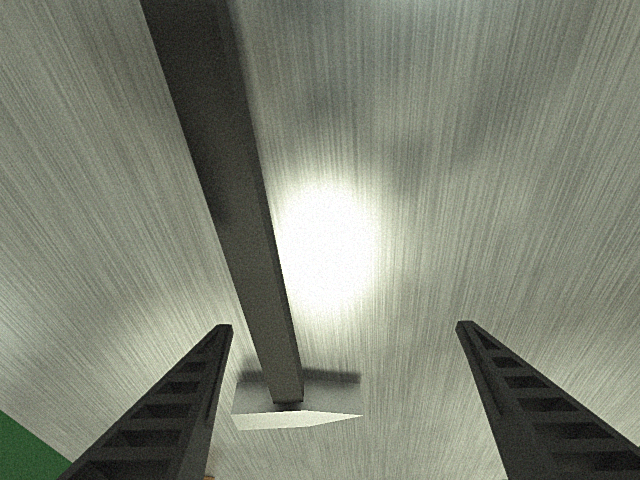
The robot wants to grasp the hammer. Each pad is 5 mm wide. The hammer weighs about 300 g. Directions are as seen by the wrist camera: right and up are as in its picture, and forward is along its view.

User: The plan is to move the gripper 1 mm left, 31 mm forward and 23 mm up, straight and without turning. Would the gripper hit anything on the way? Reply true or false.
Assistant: true

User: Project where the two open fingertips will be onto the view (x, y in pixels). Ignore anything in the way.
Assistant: (249, 260) and (427, 258)
